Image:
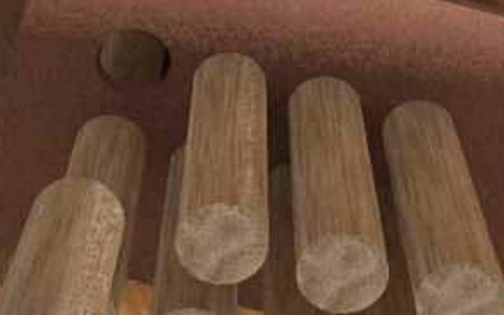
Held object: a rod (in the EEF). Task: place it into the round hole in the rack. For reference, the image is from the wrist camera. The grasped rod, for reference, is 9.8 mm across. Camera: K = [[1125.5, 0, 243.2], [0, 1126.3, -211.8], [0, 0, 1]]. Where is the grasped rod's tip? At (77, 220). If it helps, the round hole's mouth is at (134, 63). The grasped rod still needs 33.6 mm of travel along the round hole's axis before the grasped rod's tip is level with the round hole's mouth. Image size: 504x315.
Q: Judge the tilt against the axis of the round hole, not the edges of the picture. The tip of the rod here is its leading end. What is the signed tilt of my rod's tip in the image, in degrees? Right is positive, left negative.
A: 2°

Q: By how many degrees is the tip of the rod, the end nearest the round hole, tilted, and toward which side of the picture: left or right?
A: 2° to the right

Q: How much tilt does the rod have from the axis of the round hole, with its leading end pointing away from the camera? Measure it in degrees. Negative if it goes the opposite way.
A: +3

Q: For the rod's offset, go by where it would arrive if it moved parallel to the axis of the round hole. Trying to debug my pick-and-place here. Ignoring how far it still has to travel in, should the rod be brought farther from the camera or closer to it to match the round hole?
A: Closer

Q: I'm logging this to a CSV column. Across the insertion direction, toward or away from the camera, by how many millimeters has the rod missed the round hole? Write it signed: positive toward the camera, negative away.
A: -1
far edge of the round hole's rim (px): (126, 96)
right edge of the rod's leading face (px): (123, 230)
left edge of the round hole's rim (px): (97, 54)
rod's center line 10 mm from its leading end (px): (59, 278)
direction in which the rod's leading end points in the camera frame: [0.03, -0.18, 0.98]
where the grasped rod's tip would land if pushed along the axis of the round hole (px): (116, 66)
